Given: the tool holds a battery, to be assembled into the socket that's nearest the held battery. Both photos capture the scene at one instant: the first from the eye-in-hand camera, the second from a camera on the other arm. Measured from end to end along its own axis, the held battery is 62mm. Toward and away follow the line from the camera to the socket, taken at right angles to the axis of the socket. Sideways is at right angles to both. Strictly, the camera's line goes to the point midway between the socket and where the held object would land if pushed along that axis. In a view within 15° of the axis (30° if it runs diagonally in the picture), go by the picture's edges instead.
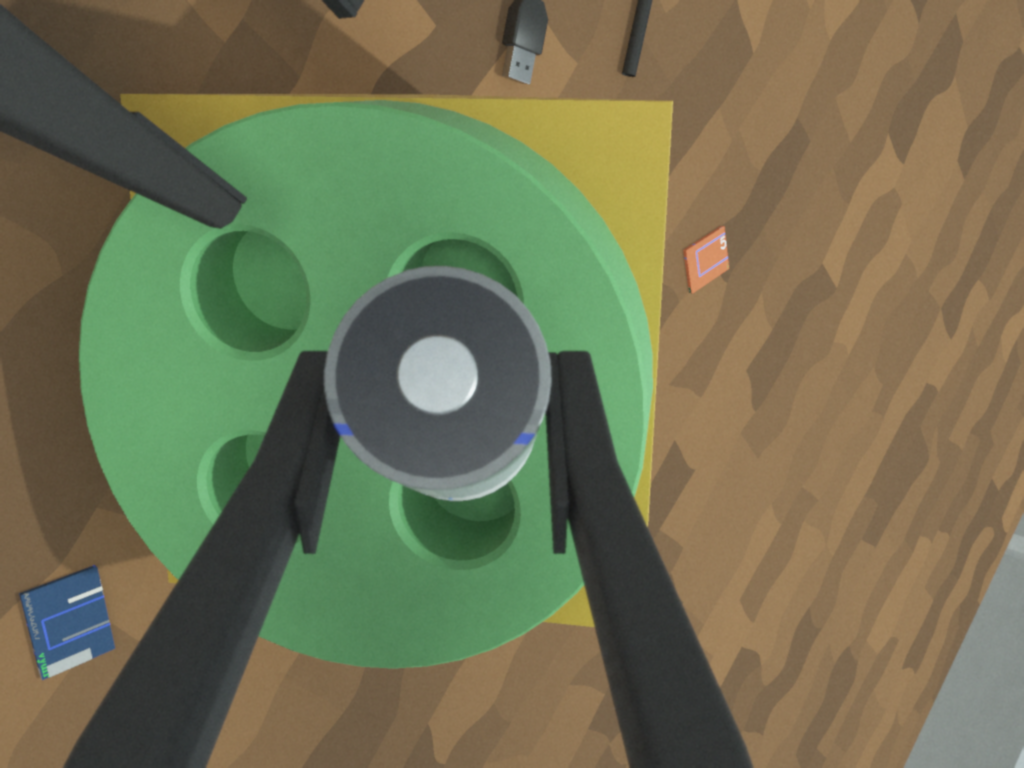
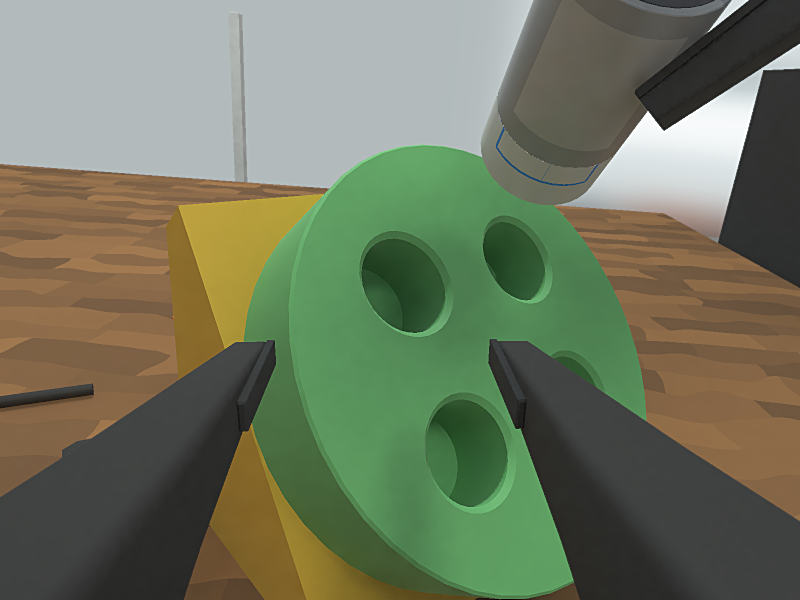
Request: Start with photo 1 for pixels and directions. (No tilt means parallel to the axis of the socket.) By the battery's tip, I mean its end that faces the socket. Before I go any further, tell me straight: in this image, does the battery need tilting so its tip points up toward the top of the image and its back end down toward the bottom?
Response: Yes
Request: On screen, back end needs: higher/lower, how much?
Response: Lower, 25.1°
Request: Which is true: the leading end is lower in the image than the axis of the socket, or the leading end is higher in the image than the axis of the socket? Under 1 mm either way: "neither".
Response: lower
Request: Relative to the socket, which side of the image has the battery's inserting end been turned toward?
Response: Left
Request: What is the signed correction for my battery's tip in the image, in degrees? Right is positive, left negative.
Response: 9.4°
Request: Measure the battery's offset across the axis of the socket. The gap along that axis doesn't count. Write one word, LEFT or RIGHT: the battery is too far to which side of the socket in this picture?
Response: RIGHT
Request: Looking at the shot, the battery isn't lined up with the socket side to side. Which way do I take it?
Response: Left
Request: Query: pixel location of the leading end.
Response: (457, 420)
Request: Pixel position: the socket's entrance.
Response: (453, 304)
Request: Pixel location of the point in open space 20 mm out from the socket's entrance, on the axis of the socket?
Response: (434, 321)
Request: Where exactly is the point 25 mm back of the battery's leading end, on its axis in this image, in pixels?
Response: (450, 405)
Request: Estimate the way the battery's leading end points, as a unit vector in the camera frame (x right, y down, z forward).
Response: [0.00, 0.14, 0.99]
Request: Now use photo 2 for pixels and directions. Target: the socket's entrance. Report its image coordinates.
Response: (408, 282)
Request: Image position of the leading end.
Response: (539, 153)
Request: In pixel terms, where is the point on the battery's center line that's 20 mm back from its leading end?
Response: (567, 103)
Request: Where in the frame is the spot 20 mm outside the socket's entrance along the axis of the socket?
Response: (445, 259)
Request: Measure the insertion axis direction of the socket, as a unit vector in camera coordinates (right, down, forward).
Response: [-0.56, 0.33, 0.76]
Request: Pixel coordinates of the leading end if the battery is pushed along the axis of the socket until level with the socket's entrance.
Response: (419, 239)
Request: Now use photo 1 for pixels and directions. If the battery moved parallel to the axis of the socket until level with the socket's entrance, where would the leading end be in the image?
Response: (506, 350)
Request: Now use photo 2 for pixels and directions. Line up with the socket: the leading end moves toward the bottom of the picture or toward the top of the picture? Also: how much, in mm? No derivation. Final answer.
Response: 9.9 mm down
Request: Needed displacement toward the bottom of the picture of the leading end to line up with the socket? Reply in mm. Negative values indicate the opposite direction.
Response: +9.9
